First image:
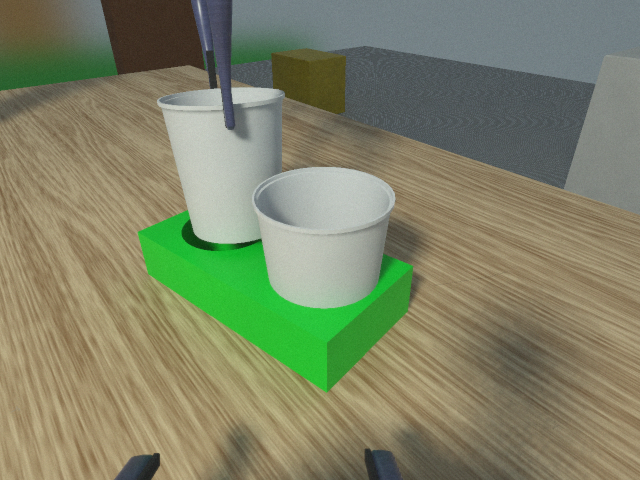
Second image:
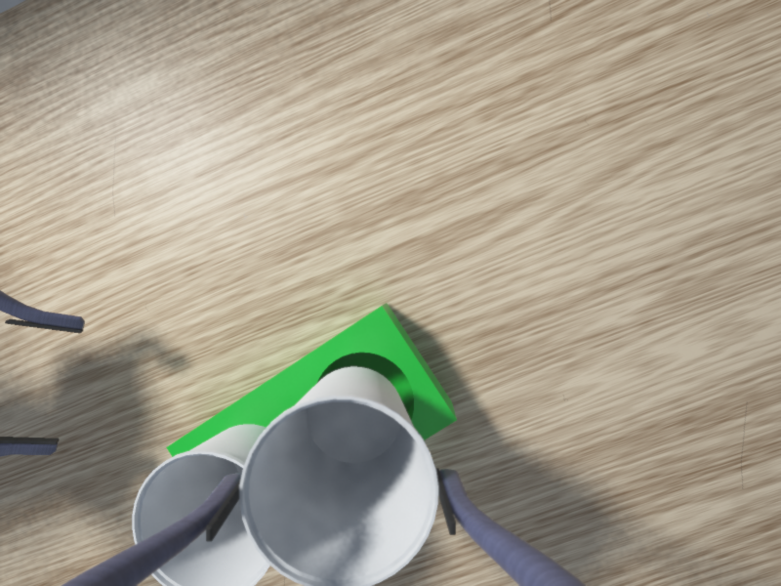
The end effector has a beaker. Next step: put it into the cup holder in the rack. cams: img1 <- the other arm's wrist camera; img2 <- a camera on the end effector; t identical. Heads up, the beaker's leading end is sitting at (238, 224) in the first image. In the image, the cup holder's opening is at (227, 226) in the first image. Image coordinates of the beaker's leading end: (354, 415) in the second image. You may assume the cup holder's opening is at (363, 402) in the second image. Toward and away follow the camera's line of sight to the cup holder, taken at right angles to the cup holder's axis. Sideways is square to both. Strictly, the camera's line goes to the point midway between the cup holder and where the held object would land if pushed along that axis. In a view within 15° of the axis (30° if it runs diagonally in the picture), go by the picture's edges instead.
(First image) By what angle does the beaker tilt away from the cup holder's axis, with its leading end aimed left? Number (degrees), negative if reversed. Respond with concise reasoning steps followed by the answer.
Leading end at (238, 224)
50 mm back along its center line: (228, 143)
If it were straight, that would be at (228, 146)
The difference has a component of 0.1 px left
At about 1.81 px/mm, that's 0.1 / 1.81 = 0.1 mm
Its rear end leans asin(0.1 / 50) = 0° that way
Final answer: 0

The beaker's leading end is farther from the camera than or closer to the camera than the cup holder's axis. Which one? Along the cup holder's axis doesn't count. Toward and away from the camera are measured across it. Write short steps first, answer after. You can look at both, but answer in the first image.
The first image: leading end at (238, 224), cup holder at (227, 226)
The second image: leading end at (354, 415), cup holder at (363, 402)
Let g be the gap along the axis, d the offset away from the first image's camera, and s the offset to the right in the first image
s ≈ 6.5 mm
In the first image it looks 0.5 mm out along the axis: 0.87 g + 0.49 d - 0.01 s = 0.5
In the second image it looks -1.4 mm across the axis (right is positive): 0.93 d + 0.36 s = -1.4
Solving: g = 2.9 mm, d = -4.0 mm
Final answer: Closer

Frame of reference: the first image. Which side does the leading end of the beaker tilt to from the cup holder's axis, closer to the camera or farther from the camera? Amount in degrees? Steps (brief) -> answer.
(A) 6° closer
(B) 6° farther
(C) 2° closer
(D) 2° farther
Leading end at (238, 224)
50 mm back along its center line: (228, 143)
If it were straight, that would be at (228, 146)
The difference has a component of 3.1 px farther from the camera
At about 0.6 px/mm, that's 3.1 / 0.6 = 5.2 mm
Its rear end leans asin(5.2 / 50) = 6° that way, so its leading end points closer to the camera
Final answer: A

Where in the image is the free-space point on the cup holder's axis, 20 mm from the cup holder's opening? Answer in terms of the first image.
(223, 197)

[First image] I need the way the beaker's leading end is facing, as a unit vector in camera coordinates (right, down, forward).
[0.03, 0.90, 0.43]

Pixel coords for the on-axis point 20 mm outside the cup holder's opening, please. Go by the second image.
(357, 415)

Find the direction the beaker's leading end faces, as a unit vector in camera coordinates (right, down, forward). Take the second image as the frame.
[-0.03, -0.03, 1.00]

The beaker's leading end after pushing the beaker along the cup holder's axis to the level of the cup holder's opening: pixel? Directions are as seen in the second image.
(355, 413)

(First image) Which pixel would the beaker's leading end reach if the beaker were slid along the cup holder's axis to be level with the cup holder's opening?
(238, 228)

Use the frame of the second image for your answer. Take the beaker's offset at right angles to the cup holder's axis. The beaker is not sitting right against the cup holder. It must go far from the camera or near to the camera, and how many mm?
Near to the camera, by 7.5 mm.

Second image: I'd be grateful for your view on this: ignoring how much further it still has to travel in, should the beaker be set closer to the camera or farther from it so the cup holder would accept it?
closer

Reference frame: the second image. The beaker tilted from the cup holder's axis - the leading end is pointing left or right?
Left
